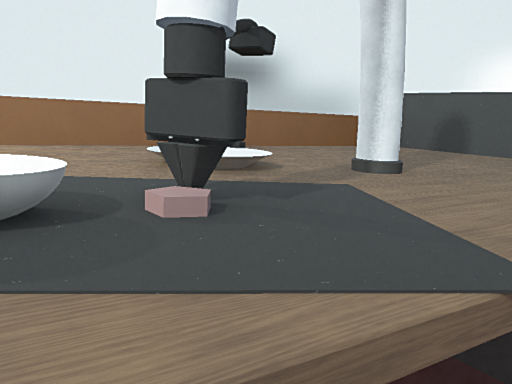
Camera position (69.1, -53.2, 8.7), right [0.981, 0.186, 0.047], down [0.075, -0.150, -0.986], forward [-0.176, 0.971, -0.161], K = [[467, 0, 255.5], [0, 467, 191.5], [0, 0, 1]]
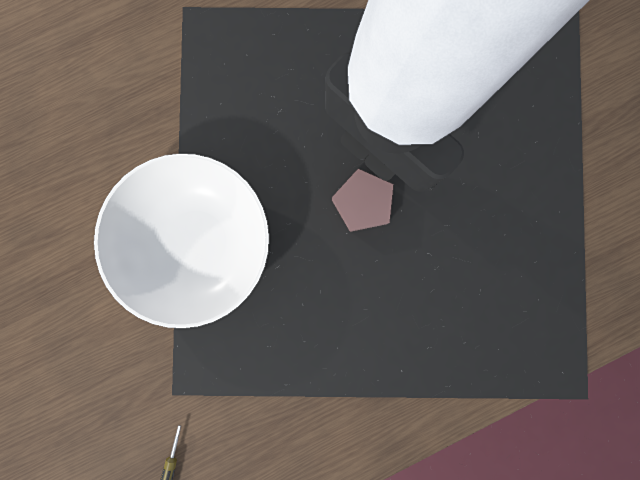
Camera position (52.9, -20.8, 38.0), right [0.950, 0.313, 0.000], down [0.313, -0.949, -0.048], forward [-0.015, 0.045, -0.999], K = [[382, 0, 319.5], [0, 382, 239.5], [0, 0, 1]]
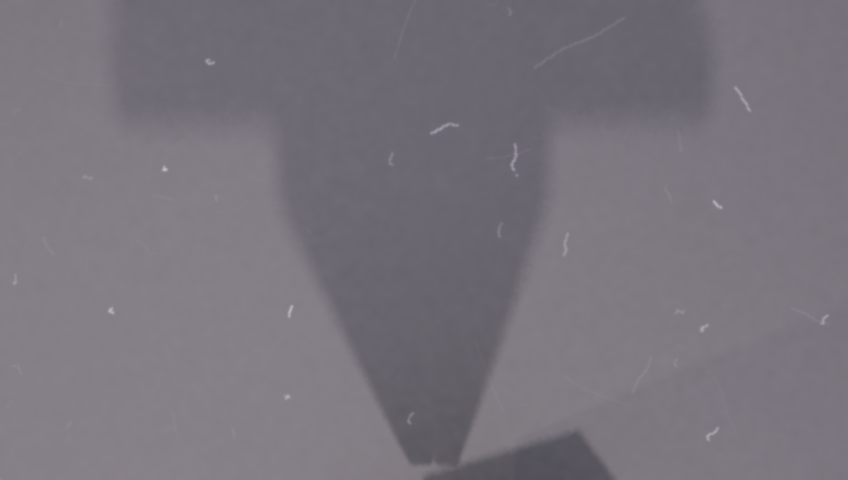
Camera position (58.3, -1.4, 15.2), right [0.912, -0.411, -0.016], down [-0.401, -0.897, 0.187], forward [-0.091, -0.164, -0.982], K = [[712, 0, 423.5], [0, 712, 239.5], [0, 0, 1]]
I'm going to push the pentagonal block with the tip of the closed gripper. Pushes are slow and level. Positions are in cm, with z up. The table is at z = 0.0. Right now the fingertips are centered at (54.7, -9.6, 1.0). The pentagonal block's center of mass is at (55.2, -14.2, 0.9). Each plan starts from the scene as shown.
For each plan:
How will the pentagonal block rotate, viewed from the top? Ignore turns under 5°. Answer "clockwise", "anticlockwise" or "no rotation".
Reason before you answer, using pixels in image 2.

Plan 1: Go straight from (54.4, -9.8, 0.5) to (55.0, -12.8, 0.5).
Center of mass: (363, 202)
Path: (368, 157) to (365, 187)
The line of the push goes through the center of mass.
That leaves almost no lever to turn it.
Answer: no rotation

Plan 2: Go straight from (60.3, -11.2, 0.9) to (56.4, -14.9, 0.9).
Center of mass: (363, 202)
Path: (422, 189) to (372, 212)
Looking along the push, its line passes 1.3 cm left of the center of mass.
Pushing on the left turns it clockwise.
Answer: clockwise
